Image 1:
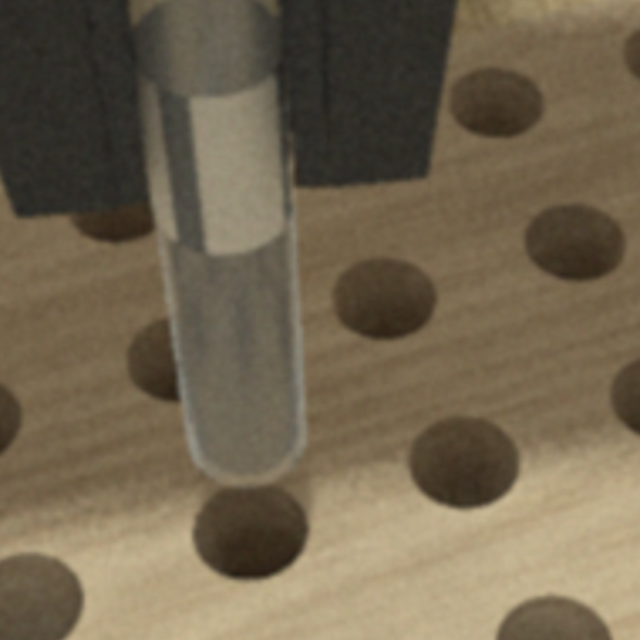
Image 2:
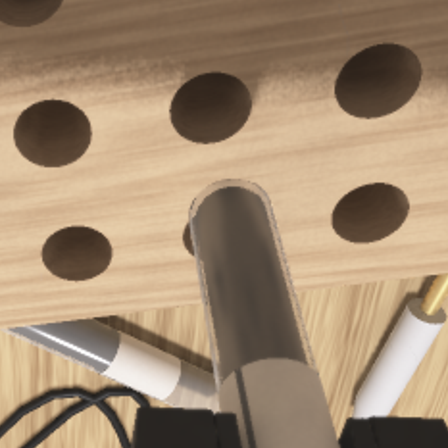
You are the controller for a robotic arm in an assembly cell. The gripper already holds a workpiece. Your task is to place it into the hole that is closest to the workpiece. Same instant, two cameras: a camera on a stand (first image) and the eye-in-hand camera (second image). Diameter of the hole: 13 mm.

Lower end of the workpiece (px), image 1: (248, 442)
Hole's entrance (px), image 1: (250, 530)
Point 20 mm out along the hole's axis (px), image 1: (240, 429)
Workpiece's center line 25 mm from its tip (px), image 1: (232, 286)
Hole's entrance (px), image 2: (210, 109)
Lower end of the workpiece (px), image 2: (228, 209)
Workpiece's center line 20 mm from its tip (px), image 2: (248, 300)
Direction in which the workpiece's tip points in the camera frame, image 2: [0.04, -0.68, 0.73]
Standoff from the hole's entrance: 2.2 cm
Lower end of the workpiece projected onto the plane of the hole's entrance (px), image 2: (210, 127)
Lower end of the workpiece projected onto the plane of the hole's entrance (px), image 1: (259, 556)
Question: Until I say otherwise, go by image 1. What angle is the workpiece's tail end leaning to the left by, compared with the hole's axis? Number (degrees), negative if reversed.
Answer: 0
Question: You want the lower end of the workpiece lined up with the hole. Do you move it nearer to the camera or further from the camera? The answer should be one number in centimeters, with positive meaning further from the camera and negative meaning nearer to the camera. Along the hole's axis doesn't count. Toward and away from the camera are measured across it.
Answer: +0.3
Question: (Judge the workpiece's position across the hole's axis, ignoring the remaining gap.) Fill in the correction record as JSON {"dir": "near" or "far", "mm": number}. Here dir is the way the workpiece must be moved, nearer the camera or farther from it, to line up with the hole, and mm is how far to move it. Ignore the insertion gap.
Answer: {"dir": "far", "mm": 3}
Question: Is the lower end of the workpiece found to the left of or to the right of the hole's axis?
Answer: Right
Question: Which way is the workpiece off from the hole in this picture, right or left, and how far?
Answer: Right, 1 mm
